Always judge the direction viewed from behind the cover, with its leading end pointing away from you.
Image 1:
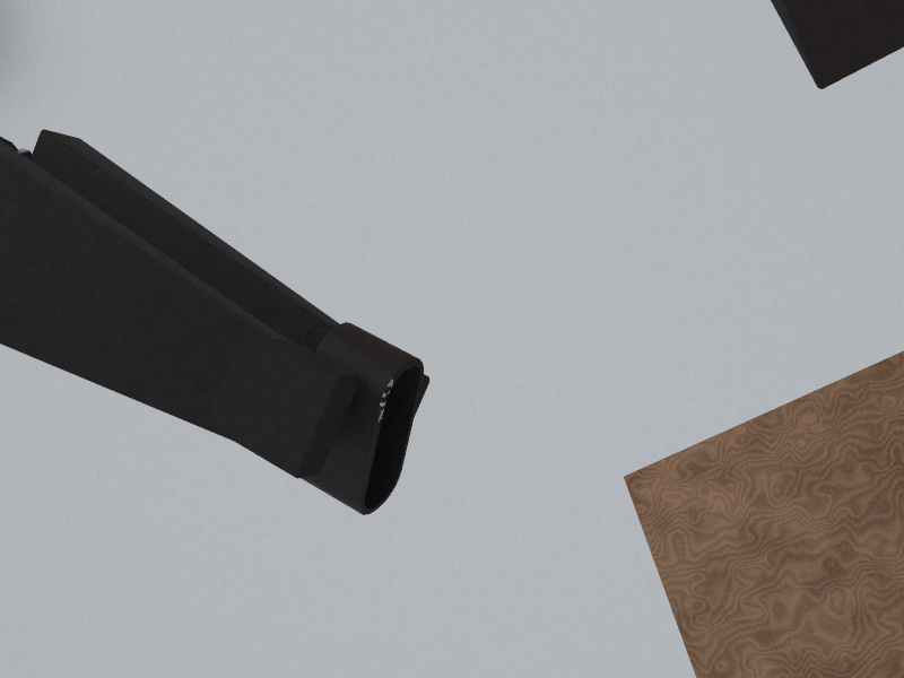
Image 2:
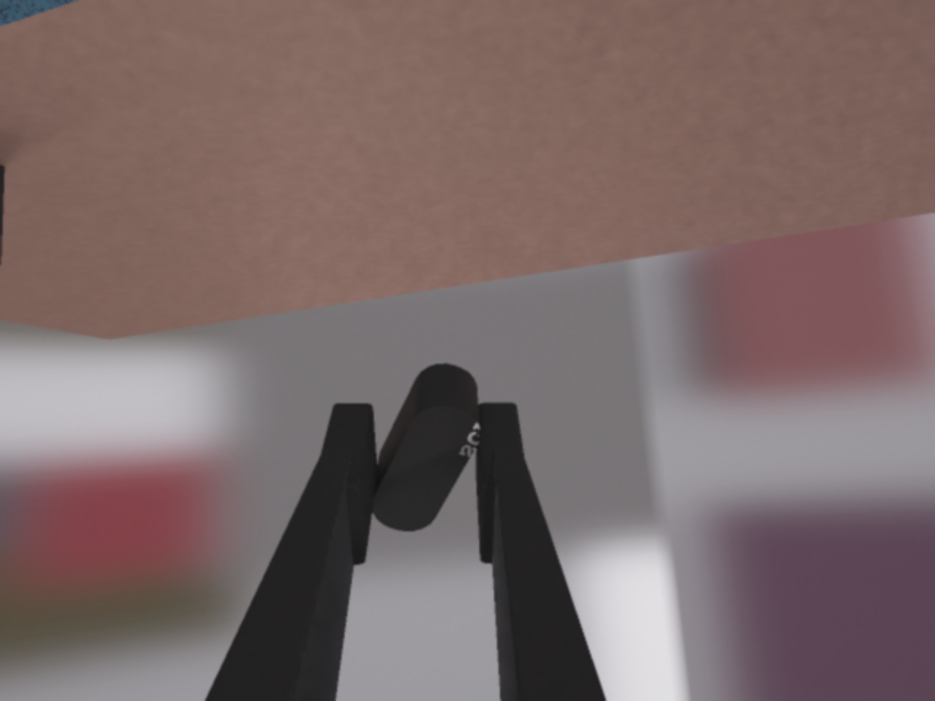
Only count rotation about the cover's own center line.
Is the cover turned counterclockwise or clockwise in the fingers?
Clockwise

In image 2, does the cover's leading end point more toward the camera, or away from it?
Away
